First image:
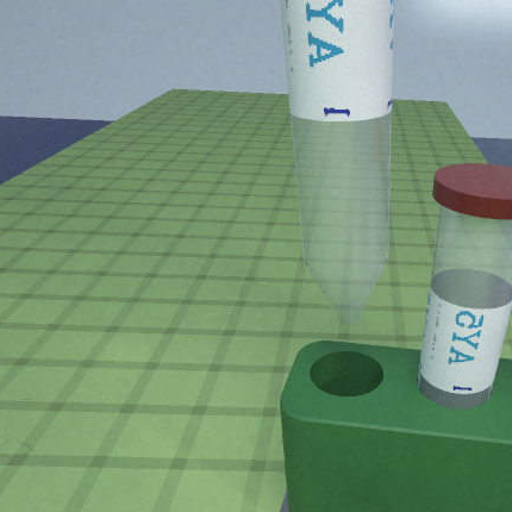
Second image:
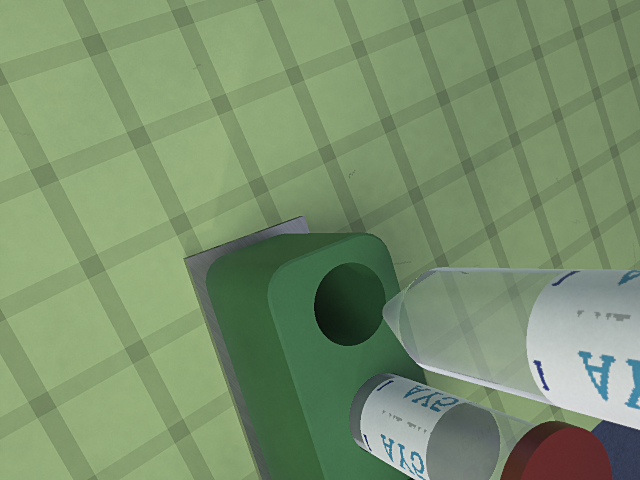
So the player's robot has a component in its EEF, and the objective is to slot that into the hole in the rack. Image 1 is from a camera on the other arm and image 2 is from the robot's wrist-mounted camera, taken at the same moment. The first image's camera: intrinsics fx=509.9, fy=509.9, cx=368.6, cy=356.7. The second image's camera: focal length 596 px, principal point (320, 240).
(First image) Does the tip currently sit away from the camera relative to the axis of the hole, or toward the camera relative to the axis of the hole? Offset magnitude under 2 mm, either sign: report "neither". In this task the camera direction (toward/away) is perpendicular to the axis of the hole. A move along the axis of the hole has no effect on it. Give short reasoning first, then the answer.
The first image: tip at (348, 319), hole at (346, 372)
The second image: tip at (392, 312), hole at (351, 304)
Let g be the gap along the axis, d the offset away from the first image's camera, and s the offset to the right in the first image
s ≈ 0.0 mm
In the first image it looks 19.6 mm out along the axis: 0.79 g + 0.62 d = 19.6
In the second image it looks 0.0 mm across the axis (down is positive): -0.63 d + 0.78 s = 0.0
Solving: g = 24.8 mm, d = 0.0 mm
Answer: neither
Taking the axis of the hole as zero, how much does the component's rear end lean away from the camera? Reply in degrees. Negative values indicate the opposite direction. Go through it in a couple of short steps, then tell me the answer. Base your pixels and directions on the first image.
If it were straight, the component would be seen about 58° from end-on
It's seen about 57° from end-on
Its rear end leans 58 - 57 = 1° toward the camera, so its tip points away from the camera
Answer: -1
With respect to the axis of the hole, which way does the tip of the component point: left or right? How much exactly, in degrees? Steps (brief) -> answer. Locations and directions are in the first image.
Tip at (348, 319)
50 mm back along its center line: (343, 183)
If it were straight, that would be at (351, 182)
The difference has a component of 8.0 px left
At about 3.25 px/mm, that's 8.0 / 3.25 = 2.5 mm
Its rear end leans asin(2.5 / 50) = 3° that way, so its tip points right
Answer: right, 3 deg
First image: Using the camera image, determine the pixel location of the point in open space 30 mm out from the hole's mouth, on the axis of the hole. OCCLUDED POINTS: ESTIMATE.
(348, 307)
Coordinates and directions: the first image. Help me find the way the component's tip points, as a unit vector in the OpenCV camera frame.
[0.00, 0.79, 0.61]
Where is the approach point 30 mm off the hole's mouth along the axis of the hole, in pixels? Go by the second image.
(401, 314)
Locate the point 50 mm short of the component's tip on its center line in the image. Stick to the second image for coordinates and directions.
(506, 328)
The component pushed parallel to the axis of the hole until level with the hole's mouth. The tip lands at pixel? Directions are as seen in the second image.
(351, 304)
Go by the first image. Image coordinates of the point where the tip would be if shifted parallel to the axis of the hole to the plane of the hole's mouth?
(346, 372)
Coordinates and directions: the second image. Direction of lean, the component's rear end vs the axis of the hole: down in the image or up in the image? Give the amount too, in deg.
up, 1 deg
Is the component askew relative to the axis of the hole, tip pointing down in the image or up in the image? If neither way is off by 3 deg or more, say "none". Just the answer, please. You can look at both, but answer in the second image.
none
